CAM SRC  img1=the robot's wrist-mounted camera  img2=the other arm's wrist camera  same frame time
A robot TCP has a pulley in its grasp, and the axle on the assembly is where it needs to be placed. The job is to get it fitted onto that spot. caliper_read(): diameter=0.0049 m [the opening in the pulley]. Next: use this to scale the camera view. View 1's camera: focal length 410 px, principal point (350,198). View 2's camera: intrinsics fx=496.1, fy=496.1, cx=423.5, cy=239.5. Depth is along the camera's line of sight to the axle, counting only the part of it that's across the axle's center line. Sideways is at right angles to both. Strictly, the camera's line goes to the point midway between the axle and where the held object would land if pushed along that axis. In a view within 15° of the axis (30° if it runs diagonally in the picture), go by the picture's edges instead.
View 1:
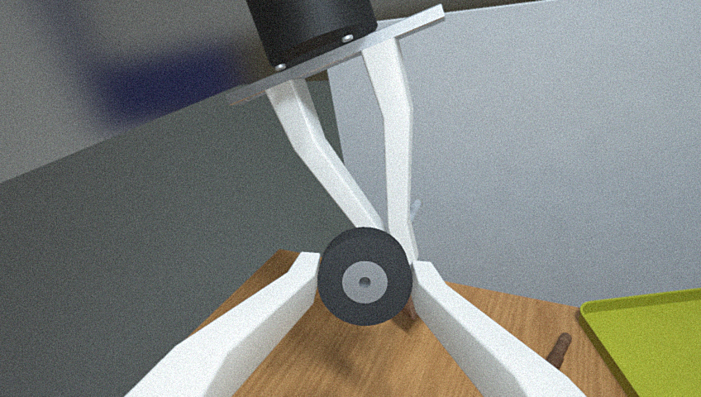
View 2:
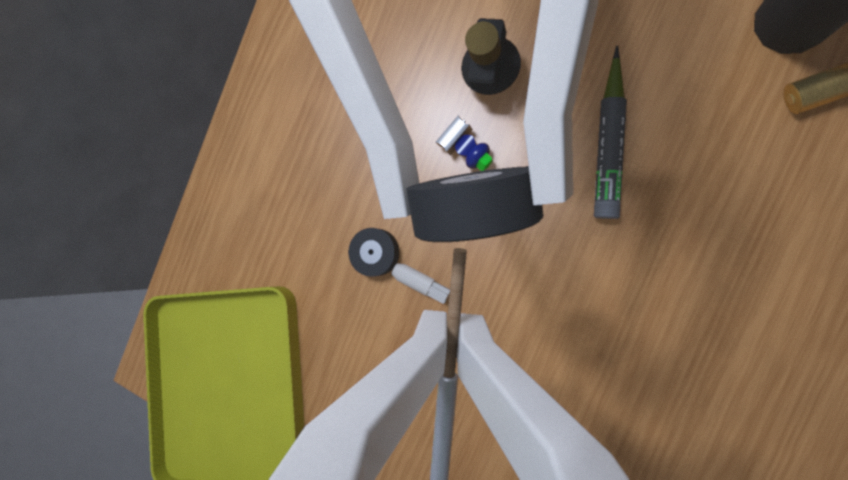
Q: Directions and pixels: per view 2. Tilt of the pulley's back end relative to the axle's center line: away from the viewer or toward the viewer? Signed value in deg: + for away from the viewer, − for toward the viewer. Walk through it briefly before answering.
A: Leading end at (478,226)
10 mm back along its center line: (473,194)
If it were straight, that would be at (481,194)
The difference has a component of 0.5 px away from the viewer
At about 0.66 px/mm, that's 0.5 / 0.66 = 0.8 mm
Its back end leans asin(0.8 / 10) = 5° that way, so its leading end points toward the viewer
=> 5
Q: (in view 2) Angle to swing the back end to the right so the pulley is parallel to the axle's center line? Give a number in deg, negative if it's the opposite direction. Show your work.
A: Leading end at (478,226)
10 mm back along its center line: (473,194)
If it were straight, that would be at (481,194)
The difference has a component of 8.0 px to the left
At about 3.36 px/mm, that's 8.0 / 3.36 = 2.4 mm
Its back end leans asin(2.4 / 10) = 14° that way, so its leading end points to the right
=> 14
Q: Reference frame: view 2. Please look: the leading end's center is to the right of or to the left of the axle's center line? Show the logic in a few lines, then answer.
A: Leading end at (478,226), axle at (460,250)
Gap along the axis ≈ 9.5 mm
Pushed straight on, it lands at (475,256)
Its miss has a component of 15.4 px to the right
Scale that way ≈ 3.19 px/mm
Offset = 15.4 / 3.19 = 4.8 mm
=> Right
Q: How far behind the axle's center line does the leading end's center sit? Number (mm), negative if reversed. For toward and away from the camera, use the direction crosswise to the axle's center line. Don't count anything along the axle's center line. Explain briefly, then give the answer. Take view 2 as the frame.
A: View 2: leading end at (478,226), axle at (460,250)
View 1: leading end at (364,268), axle at (381,268)
Let g be the gap along the axis, d the offset away from view 2's camera, and s the offset to the right in view 2
s ≈ 4.8 mm
In view 2 it looks 7.6 mm out along the axis: 0.95 g + 0.31 d = 7.6
In view 1 it looks -6.7 mm across the axis (right is positive): 0.66 d - 0.75 s = -6.7
Solving: g = 9.5 mm, d = -4.7 mm
=> -4.7
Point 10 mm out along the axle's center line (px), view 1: (376,276)
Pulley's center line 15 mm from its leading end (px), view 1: (364,282)
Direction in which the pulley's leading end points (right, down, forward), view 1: [0.02, -0.22, 0.98]
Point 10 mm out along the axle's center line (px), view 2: (463,219)
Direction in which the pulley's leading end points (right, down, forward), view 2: [0.17, 0.97, 0.19]
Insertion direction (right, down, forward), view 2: [-0.07, 0.95, 0.29]
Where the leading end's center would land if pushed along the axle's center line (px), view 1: (369,261)
